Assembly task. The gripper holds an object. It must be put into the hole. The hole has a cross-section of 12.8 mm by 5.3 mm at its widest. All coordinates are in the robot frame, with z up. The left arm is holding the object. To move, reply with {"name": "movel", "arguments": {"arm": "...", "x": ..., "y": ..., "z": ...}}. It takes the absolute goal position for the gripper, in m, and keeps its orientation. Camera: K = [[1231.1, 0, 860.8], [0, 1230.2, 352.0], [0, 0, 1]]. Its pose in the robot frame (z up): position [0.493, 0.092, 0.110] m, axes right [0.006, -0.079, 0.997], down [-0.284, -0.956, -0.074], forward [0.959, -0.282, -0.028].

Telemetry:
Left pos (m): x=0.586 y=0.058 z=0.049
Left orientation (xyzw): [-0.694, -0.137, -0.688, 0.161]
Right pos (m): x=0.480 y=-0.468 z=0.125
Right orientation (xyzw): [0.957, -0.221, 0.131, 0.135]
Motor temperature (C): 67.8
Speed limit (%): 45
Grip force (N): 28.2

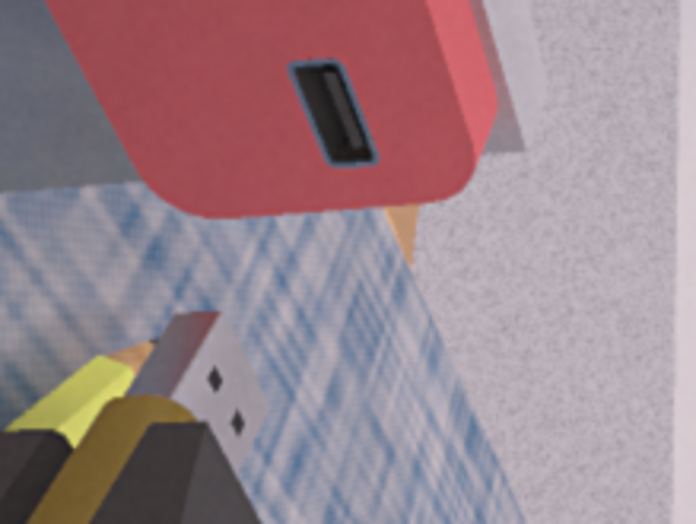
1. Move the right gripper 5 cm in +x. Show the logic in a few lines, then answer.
Now at x=0.480 y=-0.468 z=0.125
Move by x=0.050 y=0.000 z=0.000
x: 0.480 + 0.050 = 0.530
y: -0.468 + 0.000 = -0.468
z: 0.125 + 0.000 = 0.125
Final answer: {"name": "movel", "arguments": {"arm": "right", "x": 0.530, "y": -0.468, "z": 0.125}}

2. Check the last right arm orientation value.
[0.957, -0.221, 0.131, 0.135]

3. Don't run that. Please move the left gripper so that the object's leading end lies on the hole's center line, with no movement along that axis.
{"name": "movel", "arguments": {"arm": "left", "x": 0.585, "y": 0.061, "z": 0.048}}
